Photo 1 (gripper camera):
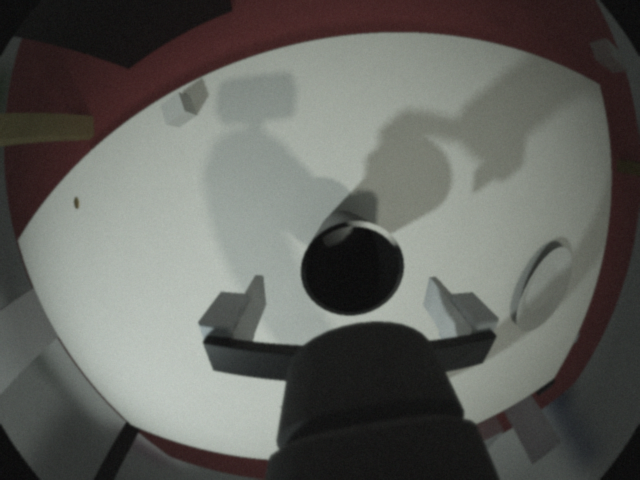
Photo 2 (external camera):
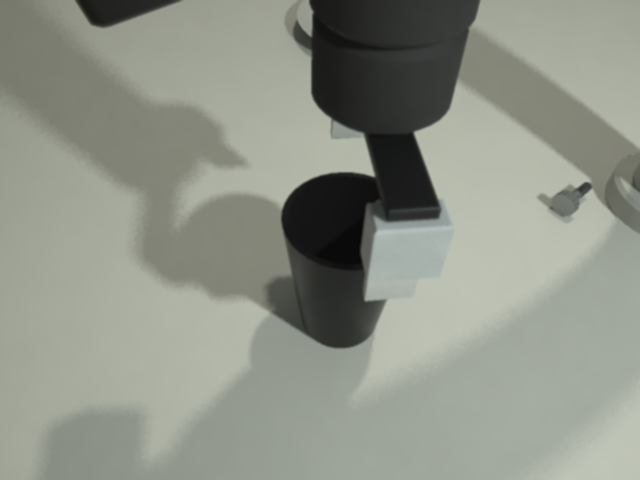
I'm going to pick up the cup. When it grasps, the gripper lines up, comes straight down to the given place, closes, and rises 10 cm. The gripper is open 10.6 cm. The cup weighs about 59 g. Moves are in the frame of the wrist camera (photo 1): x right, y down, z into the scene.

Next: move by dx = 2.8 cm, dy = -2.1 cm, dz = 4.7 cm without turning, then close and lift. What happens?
A finger hits the cup on the way in.

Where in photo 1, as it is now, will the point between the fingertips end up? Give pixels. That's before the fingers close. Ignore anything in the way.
[375, 254]

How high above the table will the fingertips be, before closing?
5.4 cm

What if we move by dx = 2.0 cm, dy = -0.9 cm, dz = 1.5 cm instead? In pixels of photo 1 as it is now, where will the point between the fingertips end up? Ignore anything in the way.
[374, 273]

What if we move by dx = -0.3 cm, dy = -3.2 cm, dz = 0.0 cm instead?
[343, 240]
